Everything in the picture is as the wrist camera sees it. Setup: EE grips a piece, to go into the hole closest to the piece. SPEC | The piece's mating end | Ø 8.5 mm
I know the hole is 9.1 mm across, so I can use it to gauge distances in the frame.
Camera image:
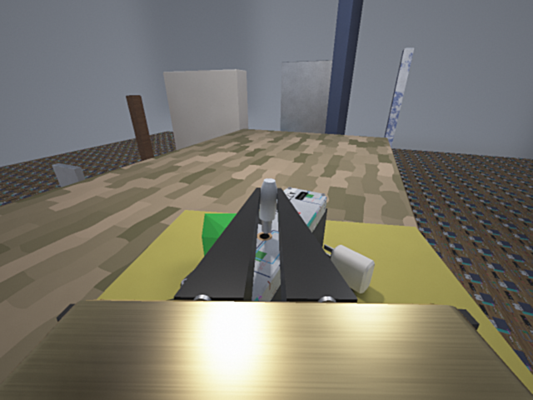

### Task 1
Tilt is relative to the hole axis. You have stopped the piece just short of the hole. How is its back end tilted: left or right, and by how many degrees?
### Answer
Right, 3.1°

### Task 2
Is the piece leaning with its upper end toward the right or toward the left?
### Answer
Its upper end is leaning toward the right.

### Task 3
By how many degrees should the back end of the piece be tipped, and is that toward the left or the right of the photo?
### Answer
3.1°, toward the left.

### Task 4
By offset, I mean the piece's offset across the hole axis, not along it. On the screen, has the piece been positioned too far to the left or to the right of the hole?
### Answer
It has been positioned too far to the right.

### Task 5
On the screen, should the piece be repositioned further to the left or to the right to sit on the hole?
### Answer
It should be repositioned further to the left.
